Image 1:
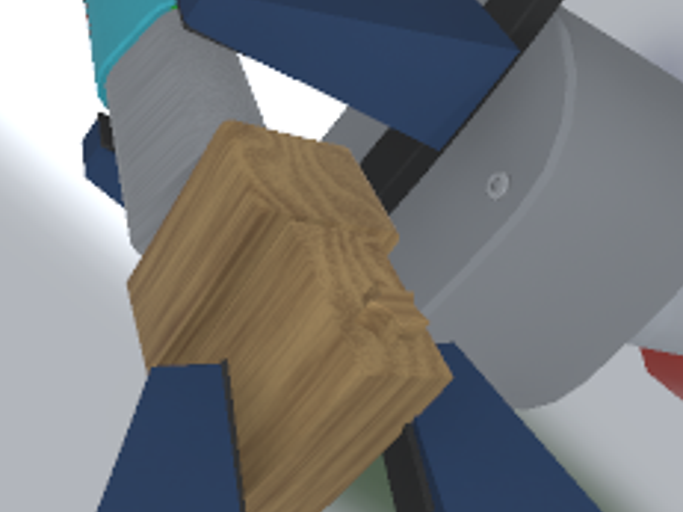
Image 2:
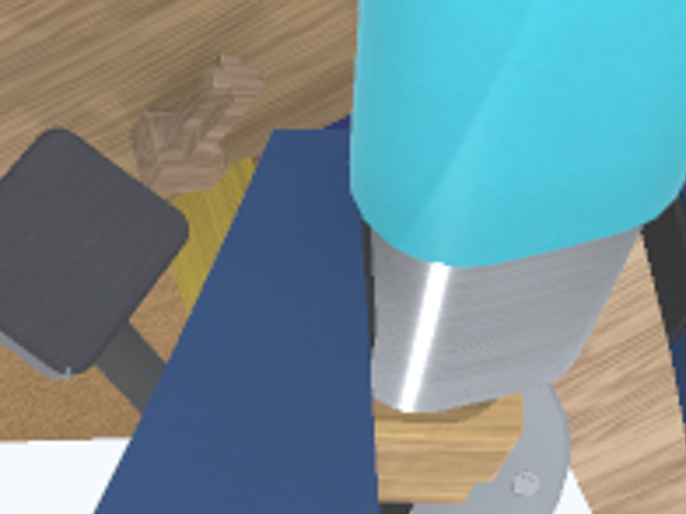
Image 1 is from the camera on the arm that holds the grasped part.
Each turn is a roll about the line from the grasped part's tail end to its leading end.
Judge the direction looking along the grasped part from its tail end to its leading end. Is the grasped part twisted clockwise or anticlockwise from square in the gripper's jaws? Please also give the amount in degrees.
24 degrees clockwise
